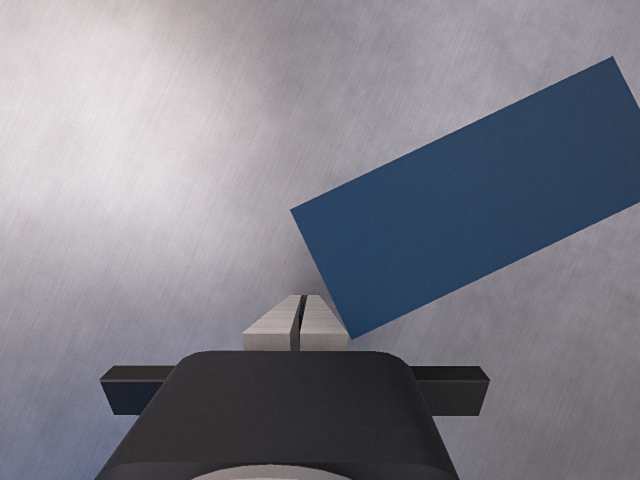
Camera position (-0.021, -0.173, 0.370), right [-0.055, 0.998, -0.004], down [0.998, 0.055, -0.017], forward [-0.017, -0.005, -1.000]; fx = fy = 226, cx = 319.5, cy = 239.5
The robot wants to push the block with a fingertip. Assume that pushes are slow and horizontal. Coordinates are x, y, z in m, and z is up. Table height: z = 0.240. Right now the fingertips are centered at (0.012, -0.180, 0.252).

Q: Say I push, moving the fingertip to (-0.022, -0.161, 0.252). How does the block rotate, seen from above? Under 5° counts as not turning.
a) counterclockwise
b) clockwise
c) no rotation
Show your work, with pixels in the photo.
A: The push goes from (305, 307) to (343, 244).
In the photo, it goes mostly up.
The center of mass is at (436, 210). Projected to the push's height, it's at (420, 215).
The push's line passes left of the center of mass.
Pushing up, left of the center of mass, turns it clockwise.
Answer: b

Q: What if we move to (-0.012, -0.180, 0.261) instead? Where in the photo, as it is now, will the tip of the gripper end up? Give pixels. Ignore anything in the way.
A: (306, 263)

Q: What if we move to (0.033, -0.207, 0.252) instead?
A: (249, 346)

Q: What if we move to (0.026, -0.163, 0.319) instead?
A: (354, 463)

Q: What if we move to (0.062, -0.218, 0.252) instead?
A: (225, 401)
